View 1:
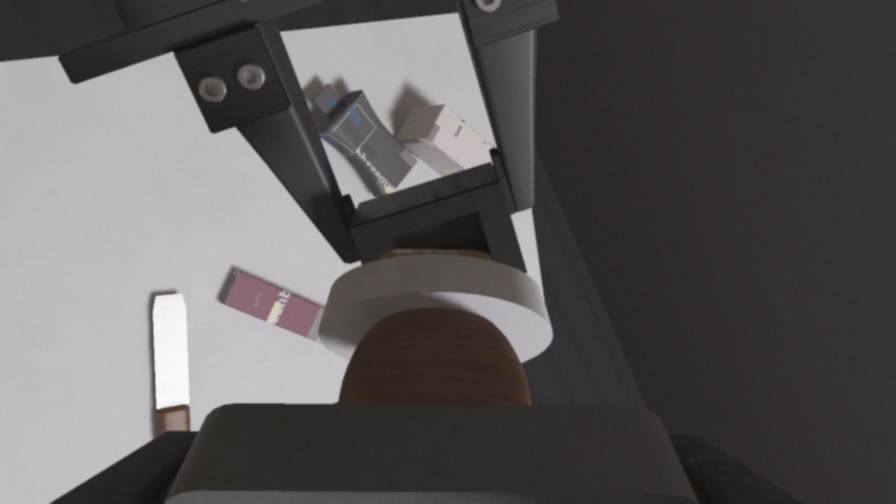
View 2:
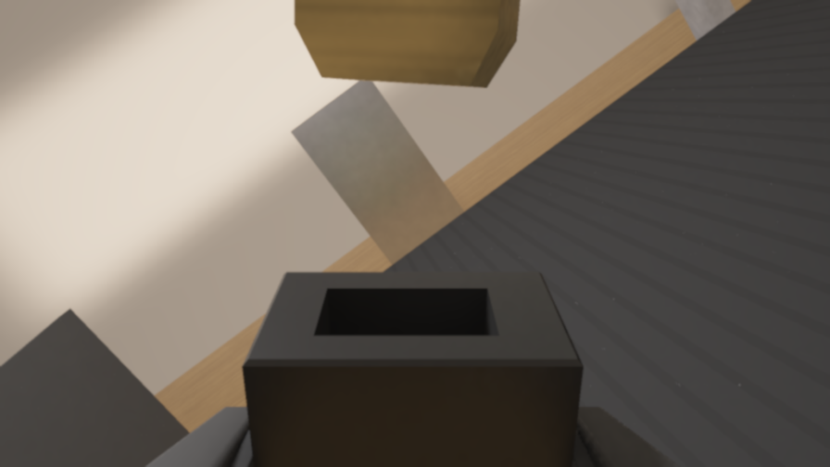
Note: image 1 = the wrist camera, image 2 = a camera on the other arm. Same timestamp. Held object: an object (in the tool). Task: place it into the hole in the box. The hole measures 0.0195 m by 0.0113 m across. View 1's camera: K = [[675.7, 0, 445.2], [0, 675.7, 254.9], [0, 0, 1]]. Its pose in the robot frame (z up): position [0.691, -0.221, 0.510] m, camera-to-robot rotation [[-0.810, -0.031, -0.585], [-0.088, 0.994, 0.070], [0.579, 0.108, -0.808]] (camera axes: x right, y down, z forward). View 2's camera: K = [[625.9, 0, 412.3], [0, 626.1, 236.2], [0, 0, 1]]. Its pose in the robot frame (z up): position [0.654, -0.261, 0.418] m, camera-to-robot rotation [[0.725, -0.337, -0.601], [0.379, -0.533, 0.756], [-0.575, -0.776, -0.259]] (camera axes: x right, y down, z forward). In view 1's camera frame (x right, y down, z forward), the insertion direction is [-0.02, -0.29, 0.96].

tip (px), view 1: [436, 268]
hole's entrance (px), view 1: [441, 249]
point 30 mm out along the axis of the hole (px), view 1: [444, 298]
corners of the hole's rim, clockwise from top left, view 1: [389, 238], [478, 210], [493, 260], [406, 286]
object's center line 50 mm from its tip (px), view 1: [433, 478]
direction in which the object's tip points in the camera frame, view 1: [-0.01, -0.43, 0.90]
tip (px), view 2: [406, 83]
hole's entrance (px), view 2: [406, 310]
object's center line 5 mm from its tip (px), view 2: [409, 26]
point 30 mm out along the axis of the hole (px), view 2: [405, 32]
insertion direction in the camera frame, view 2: [0.00, 0.93, 0.37]
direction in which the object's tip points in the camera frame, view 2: [-0.06, 0.97, 0.23]
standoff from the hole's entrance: 26 mm
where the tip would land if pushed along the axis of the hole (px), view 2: [407, 328]
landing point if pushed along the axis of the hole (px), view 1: [435, 231]
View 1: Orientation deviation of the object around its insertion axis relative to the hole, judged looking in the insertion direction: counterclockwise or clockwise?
clockwise
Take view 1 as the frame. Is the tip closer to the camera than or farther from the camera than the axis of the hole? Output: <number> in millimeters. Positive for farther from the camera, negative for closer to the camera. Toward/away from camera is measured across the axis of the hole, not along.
-4
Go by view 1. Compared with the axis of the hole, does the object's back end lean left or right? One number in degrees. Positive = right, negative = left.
-1
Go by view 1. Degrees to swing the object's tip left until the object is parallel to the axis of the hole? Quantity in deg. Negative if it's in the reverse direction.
1
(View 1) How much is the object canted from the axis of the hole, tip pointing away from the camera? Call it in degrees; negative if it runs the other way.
-9
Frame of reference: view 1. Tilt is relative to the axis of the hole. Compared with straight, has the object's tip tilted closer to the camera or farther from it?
Closer to the camera.
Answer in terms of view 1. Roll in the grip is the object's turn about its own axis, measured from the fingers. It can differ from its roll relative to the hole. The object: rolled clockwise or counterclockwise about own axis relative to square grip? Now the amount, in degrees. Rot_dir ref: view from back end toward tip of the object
0°
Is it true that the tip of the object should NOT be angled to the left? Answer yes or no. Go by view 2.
yes
